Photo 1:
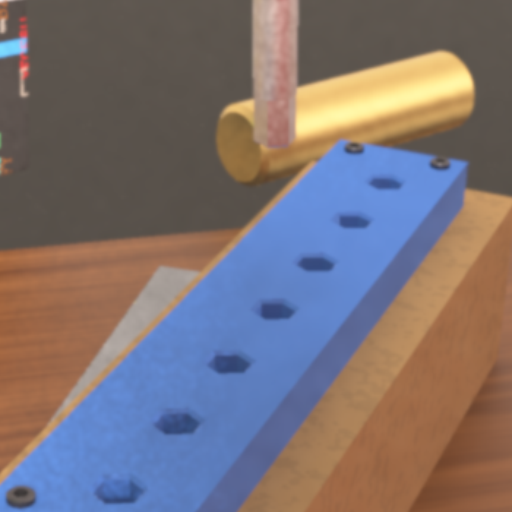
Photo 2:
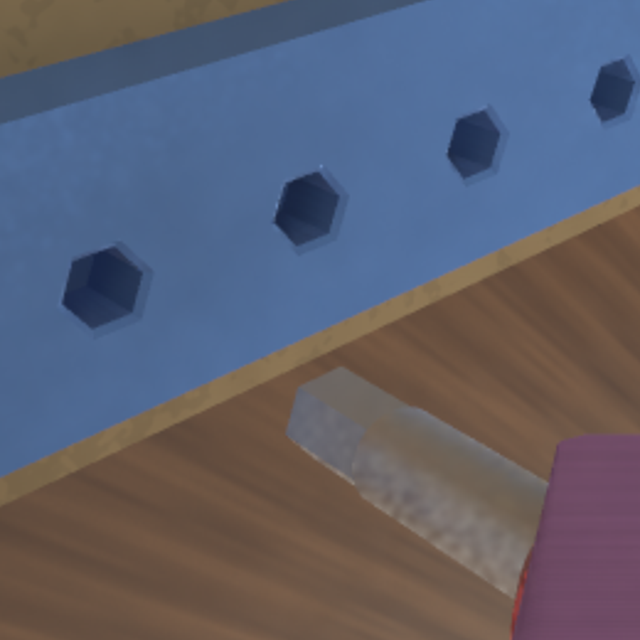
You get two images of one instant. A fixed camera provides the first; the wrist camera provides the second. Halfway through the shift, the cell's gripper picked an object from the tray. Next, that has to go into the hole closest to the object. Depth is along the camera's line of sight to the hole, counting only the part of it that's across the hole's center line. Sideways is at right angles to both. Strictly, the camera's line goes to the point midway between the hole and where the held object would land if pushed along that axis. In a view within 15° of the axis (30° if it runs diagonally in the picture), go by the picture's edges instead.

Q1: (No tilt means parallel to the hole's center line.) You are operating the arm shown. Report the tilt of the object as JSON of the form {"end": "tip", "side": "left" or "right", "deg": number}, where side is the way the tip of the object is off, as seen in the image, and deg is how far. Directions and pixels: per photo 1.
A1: {"end": "tip", "side": "right", "deg": 2}
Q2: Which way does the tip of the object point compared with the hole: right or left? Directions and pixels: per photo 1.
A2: Right
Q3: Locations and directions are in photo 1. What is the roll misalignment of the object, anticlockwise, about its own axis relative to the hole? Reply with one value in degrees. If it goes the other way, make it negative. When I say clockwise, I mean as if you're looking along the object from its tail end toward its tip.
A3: 1
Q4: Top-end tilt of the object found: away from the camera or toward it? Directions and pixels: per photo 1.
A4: The top end is tilted 2° toward the camera.
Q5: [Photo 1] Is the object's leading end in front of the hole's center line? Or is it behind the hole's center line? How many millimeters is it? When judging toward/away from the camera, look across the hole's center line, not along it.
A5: 0 mm
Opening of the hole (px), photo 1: x=274, y=308
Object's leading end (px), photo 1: x=275, y=141
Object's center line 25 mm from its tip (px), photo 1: x=275, y=17
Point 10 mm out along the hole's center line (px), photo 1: x=277, y=264
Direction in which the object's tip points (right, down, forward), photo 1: [0.02, 0.87, 0.49]
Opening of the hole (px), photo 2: x=106, y=290
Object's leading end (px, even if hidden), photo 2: x=325, y=411
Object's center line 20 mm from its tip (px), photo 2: x=477, y=506
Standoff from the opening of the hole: 36 mm
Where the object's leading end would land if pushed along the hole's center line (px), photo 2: x=99, y=277
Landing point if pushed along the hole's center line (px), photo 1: x=267, y=308
